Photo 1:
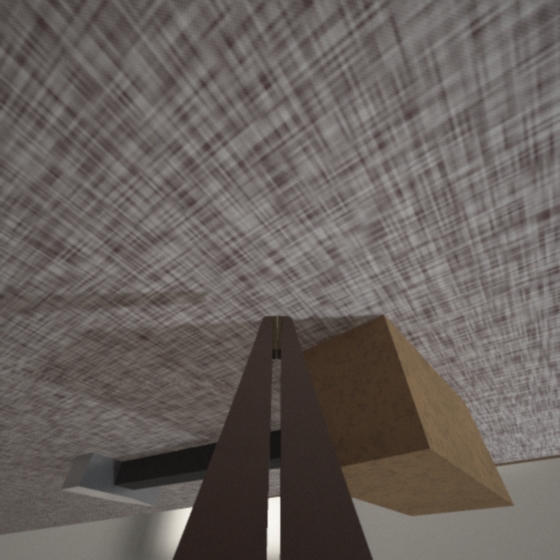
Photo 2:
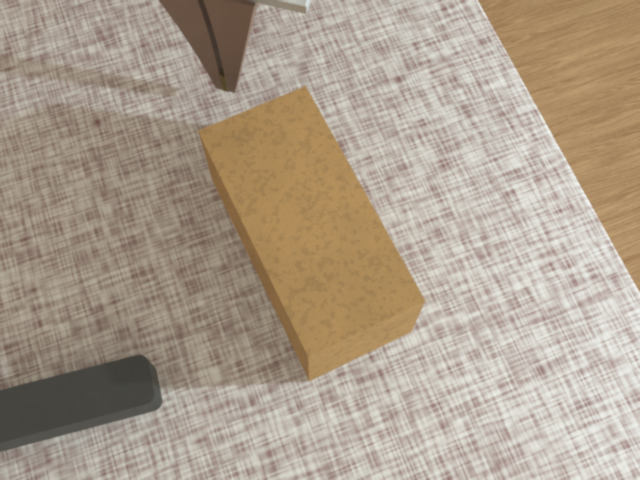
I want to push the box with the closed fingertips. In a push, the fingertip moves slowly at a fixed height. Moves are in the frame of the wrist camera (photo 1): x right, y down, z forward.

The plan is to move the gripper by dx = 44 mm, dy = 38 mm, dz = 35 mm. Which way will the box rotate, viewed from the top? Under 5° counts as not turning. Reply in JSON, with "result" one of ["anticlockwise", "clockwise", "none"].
{"result": "none"}
